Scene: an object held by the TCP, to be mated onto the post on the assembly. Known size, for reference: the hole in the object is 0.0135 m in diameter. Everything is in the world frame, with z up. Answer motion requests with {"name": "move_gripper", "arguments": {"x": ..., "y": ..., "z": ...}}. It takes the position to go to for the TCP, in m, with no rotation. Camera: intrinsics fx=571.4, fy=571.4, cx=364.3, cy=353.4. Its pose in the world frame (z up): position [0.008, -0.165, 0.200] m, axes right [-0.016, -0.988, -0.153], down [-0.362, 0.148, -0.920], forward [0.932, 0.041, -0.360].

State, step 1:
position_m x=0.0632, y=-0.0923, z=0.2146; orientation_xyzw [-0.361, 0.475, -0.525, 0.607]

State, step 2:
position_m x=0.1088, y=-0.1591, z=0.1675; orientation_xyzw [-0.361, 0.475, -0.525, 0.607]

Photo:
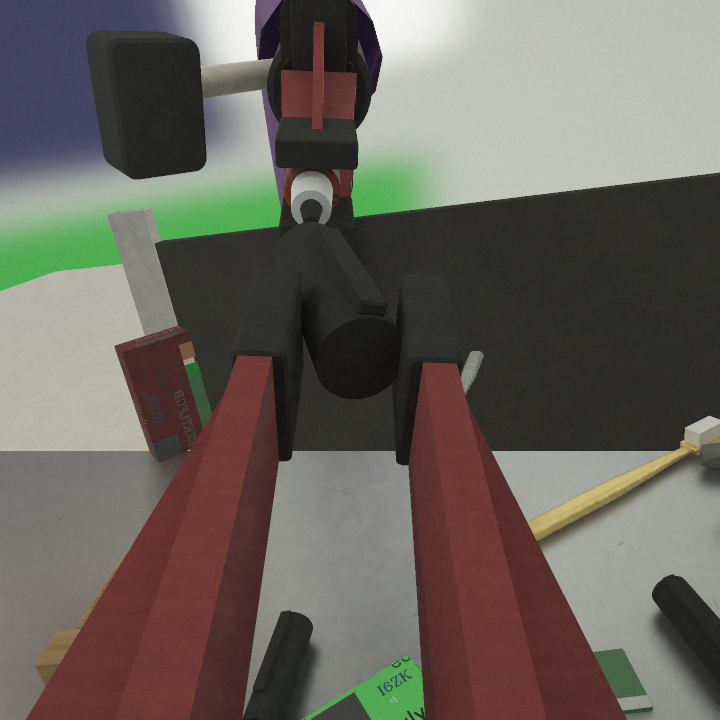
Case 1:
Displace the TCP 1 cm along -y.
{"name": "move_gripper", "arguments": {"x": 0.1088, "y": -0.1691, "z": 0.1675}}
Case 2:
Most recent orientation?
[-0.361, 0.475, -0.525, 0.607]
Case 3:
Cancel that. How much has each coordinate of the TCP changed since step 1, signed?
x=0.0456, y=-0.0668, z=-0.0471
